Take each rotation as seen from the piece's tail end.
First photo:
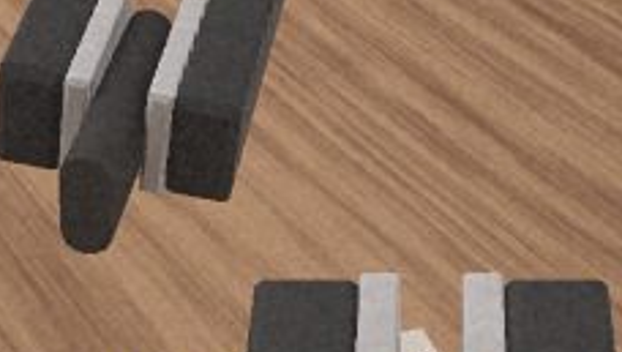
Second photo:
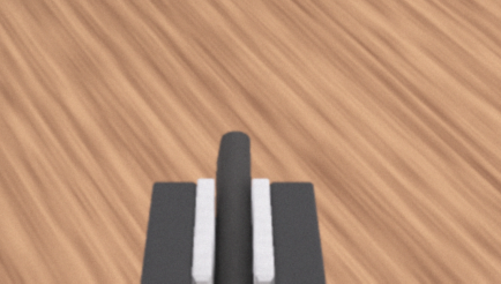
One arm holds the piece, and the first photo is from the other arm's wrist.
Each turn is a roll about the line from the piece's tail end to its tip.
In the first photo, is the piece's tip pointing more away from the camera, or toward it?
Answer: toward

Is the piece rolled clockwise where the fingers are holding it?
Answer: yes
